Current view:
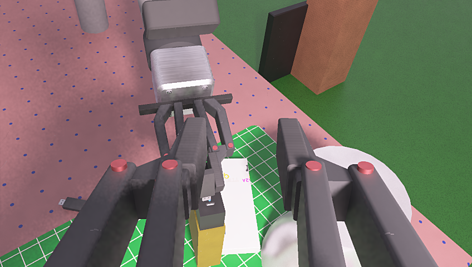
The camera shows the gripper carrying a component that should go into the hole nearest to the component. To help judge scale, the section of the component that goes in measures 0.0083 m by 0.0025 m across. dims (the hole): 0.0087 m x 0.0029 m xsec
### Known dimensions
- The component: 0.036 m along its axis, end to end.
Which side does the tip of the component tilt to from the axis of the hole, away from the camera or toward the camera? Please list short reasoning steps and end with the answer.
Tip at (206, 199)
30 mm back along its center line: (205, 176)
If it were straight, that would be at (207, 181)
The difference has a component of 4.5 px away from the camera
At about 0.97 px/mm, that's 4.5 / 0.97 = 4.6 mm
Its tail end leans asin(4.6 / 30) = 9° that way, so its tip points toward the camera
Answer: toward
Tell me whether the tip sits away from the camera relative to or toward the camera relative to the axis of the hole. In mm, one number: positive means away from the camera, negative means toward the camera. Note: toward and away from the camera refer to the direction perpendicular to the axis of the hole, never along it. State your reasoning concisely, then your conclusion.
Tip at (206, 199), hole at (210, 203)
Gap along the axis ≈ 6.3 mm
Pushed straight in, it lands at (206, 203)
Its miss has a component of 0.7 px away from the camera
Scale that way ≈ 0.94 px/mm
Offset = 0.7 / 0.94 = 0.7 mm
Answer: 0.7
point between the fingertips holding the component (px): (206, 191)
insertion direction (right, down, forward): [-0.09, 0.67, 0.74]
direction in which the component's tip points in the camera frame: [-0.04, 0.78, 0.63]
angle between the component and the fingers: 65°
